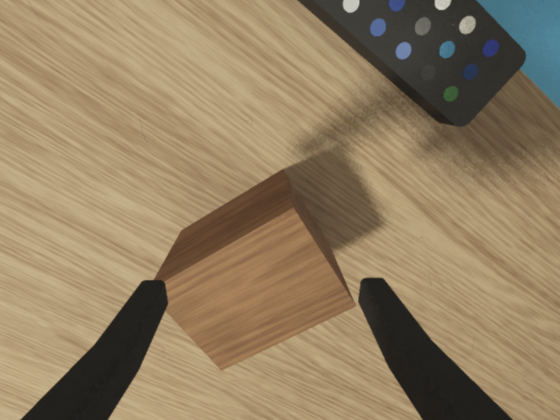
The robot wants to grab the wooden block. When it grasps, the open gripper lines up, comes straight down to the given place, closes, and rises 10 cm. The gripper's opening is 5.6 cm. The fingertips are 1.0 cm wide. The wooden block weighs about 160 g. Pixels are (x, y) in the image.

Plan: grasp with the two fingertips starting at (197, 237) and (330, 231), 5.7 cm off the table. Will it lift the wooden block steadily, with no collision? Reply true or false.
false
